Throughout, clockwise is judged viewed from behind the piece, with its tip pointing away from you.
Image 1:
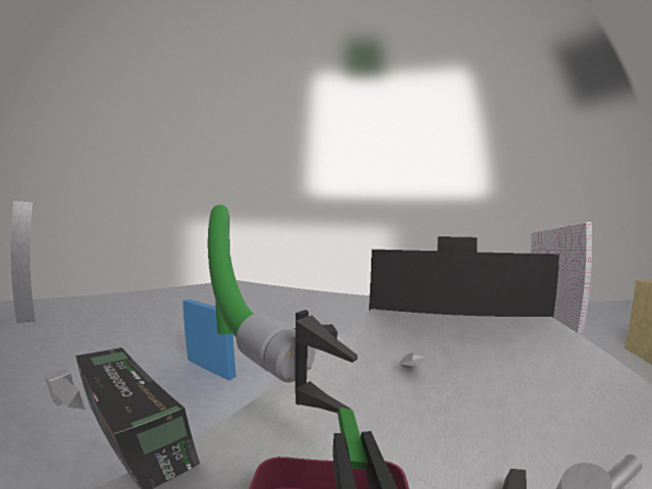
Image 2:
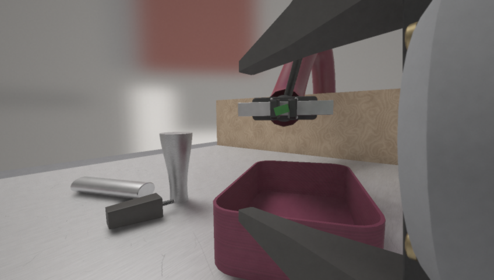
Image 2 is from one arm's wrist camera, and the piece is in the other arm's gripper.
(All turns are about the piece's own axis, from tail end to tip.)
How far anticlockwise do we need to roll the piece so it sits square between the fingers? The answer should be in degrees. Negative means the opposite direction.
16

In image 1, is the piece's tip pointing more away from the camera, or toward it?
away
